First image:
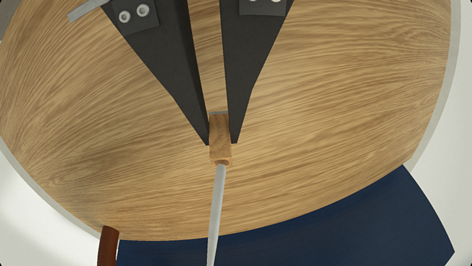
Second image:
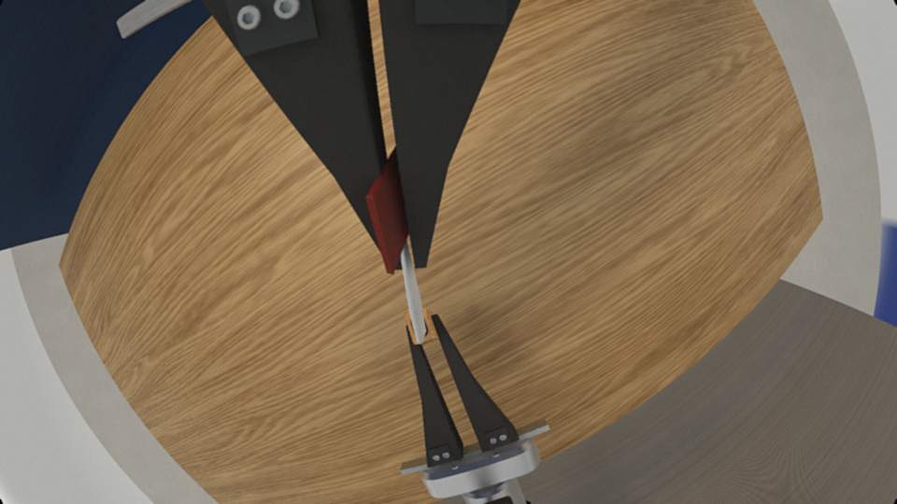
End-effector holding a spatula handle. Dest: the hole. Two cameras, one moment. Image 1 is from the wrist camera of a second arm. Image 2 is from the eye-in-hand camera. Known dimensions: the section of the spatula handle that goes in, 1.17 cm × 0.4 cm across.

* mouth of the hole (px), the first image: [221, 163]
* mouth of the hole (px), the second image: [418, 325]
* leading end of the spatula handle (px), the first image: [221, 164]
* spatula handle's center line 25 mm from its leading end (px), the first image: [217, 198]
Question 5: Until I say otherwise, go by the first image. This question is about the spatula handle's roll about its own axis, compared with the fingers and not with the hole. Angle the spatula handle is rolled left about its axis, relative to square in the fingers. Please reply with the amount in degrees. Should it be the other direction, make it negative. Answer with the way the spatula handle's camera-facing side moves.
-19
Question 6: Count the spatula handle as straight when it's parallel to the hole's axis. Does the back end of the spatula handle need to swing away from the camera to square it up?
No
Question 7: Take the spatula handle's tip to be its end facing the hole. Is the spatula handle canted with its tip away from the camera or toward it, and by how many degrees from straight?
Tip toward the camera, 17°
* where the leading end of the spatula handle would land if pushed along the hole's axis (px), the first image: [221, 159]
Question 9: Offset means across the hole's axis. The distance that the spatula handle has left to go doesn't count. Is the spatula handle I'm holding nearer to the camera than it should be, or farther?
It's nearer than it should be.
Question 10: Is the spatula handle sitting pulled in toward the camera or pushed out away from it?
Pulled in toward the camera, 9 mm.
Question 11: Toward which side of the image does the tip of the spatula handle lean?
Right
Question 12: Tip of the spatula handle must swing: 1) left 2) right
1
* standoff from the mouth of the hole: 3 mm
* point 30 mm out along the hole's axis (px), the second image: [409, 323]
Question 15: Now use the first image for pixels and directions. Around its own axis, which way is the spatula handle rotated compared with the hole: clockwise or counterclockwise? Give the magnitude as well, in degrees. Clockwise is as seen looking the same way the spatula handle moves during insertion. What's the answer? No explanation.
32° clockwise
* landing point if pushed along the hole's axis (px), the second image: [422, 337]
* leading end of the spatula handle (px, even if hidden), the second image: [421, 337]
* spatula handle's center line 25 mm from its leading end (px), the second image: [419, 324]
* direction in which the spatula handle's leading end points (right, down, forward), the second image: [0.00, 0.57, 0.82]
